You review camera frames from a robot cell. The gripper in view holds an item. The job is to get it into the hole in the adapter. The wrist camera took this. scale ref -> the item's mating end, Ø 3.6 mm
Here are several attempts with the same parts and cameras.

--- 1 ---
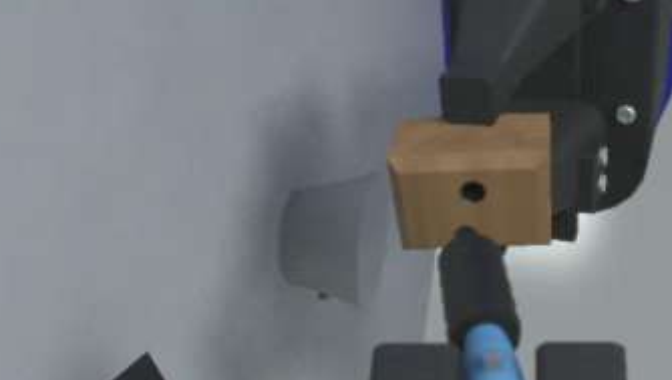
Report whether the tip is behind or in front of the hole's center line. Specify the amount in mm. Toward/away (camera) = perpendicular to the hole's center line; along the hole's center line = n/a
2.3 mm in front
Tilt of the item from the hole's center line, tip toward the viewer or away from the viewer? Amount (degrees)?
7° away
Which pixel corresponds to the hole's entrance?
x=472, y=192
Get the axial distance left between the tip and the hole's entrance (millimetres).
15.3

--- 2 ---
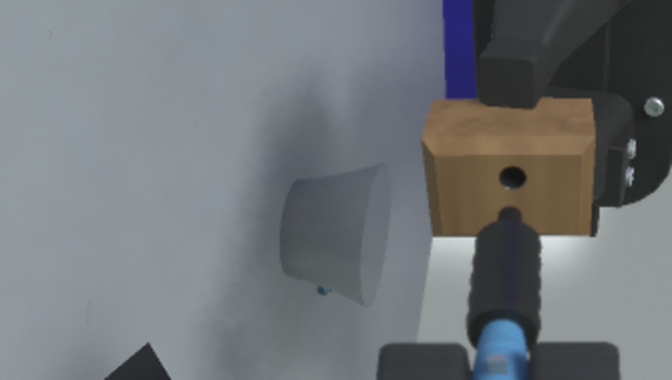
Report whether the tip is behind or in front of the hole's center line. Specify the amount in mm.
0.0 mm
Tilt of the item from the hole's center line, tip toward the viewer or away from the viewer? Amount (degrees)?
0°
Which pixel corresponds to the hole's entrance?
x=512, y=178
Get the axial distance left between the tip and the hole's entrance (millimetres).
10.5

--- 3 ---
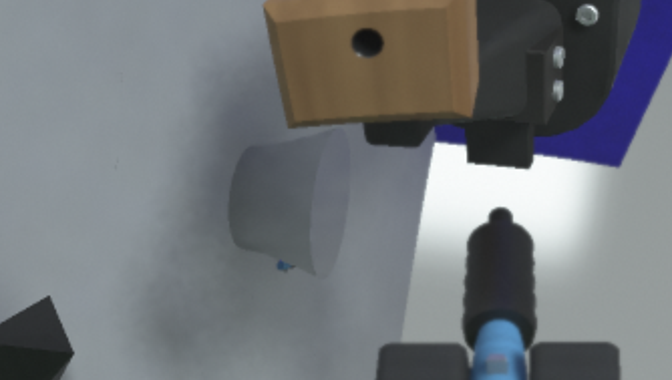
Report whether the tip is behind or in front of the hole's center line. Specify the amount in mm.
20.9 mm behind
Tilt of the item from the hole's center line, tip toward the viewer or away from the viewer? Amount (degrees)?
1° away
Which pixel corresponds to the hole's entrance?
x=367, y=43
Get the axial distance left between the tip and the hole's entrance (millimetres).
2.8
